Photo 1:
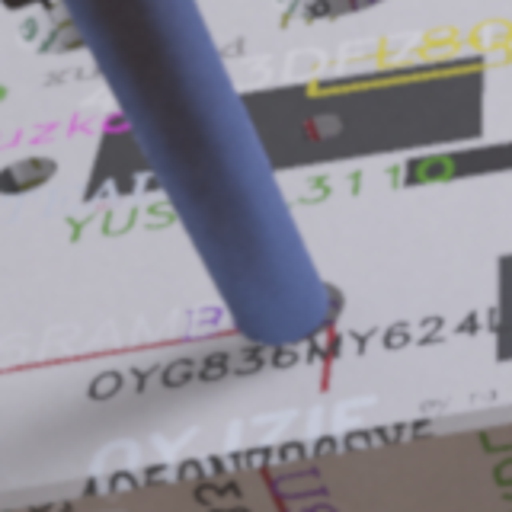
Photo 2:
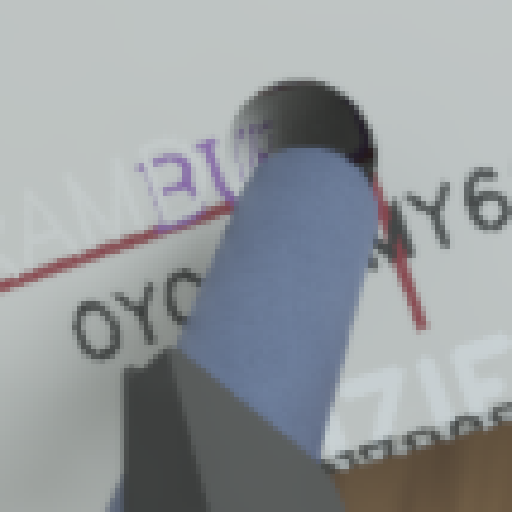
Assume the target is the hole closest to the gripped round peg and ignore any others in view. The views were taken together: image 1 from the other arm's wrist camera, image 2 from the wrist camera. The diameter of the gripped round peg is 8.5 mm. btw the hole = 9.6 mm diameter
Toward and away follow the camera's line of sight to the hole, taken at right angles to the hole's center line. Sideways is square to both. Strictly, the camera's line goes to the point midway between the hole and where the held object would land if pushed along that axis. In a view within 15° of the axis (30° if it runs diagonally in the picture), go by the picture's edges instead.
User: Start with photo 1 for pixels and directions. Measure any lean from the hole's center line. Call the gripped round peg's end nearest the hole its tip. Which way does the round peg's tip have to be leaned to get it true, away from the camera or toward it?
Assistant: Toward
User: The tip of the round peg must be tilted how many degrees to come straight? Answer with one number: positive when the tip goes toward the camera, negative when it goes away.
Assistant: +15°
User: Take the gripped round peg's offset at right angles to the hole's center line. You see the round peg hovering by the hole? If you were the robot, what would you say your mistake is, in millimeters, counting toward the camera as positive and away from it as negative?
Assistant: +3.1 mm
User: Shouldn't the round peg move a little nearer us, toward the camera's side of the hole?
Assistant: No
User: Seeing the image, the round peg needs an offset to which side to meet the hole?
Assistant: The right
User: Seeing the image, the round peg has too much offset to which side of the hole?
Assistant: The left
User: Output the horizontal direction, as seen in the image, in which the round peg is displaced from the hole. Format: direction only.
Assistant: left
